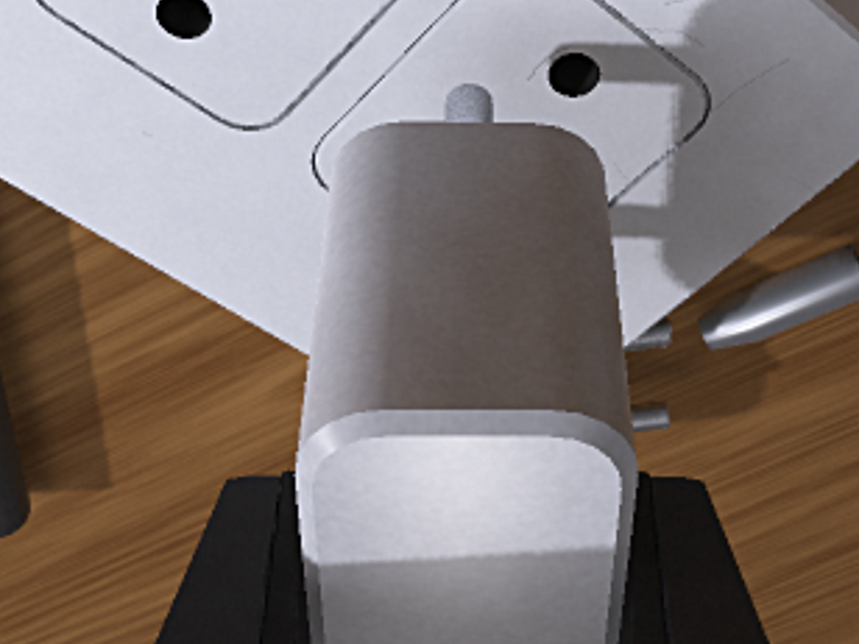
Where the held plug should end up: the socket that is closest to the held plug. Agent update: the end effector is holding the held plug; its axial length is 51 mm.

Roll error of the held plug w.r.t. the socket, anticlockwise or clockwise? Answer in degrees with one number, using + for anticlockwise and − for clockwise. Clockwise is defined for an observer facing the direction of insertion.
39.8

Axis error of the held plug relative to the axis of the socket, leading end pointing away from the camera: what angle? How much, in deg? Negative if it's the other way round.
0.0

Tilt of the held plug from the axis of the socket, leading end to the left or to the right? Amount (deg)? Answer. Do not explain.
0.0°

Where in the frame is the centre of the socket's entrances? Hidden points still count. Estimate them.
(509, 136)

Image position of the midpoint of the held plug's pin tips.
(468, 182)

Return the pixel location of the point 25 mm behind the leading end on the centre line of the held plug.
(467, 361)

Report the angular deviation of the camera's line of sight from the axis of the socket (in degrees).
35.2

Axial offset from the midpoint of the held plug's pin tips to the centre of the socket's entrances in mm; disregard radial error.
7 mm

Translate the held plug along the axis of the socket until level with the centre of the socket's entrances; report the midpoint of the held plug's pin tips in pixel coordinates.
(468, 140)

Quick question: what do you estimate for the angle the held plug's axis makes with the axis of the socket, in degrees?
0.0
